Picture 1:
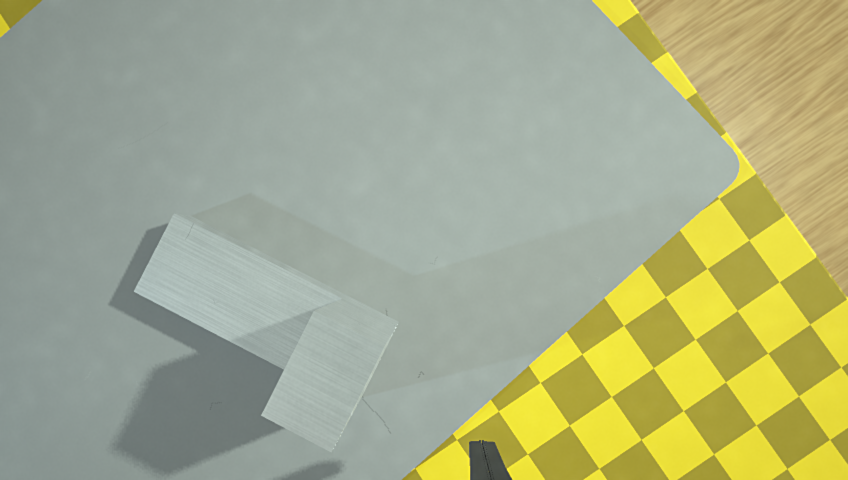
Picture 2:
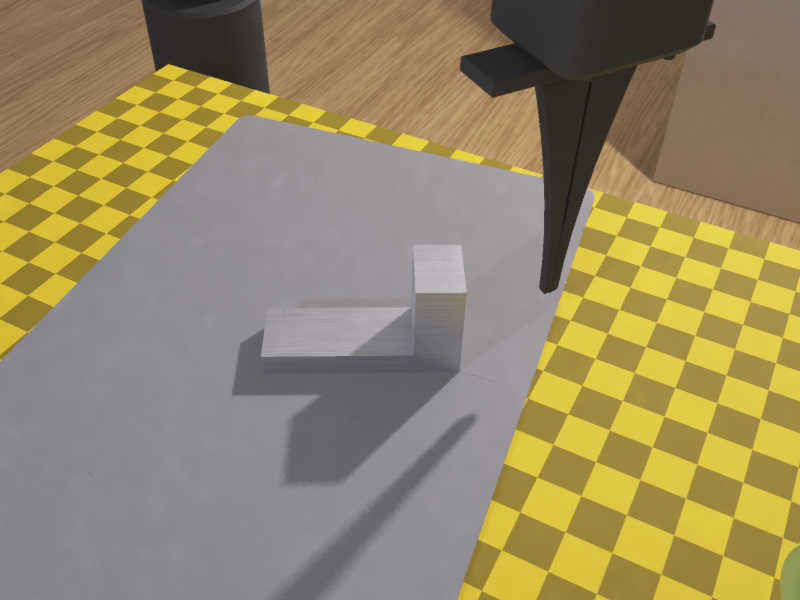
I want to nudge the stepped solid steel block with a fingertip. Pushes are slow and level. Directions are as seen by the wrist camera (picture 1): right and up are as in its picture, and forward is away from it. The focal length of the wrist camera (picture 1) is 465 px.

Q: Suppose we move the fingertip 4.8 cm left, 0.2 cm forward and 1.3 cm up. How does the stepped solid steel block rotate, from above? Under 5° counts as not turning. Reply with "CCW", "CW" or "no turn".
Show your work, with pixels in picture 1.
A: The push goes from [481, 446] to [321, 402].
In picture 1, it goes mostly left.
The center of mass is at [297, 330]. Projected to the push's height, it's at [277, 340].
The push's line passes below the center of mass.
Pushing left, below the center of mass, turns it clockwise.
Answer: CW

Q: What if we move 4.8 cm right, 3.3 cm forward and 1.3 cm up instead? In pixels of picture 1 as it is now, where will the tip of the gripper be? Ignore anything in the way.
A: [601, 371]

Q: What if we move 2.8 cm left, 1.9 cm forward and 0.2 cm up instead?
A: [392, 416]

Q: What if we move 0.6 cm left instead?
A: [460, 445]

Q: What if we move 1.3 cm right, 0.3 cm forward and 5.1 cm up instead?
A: [522, 275]
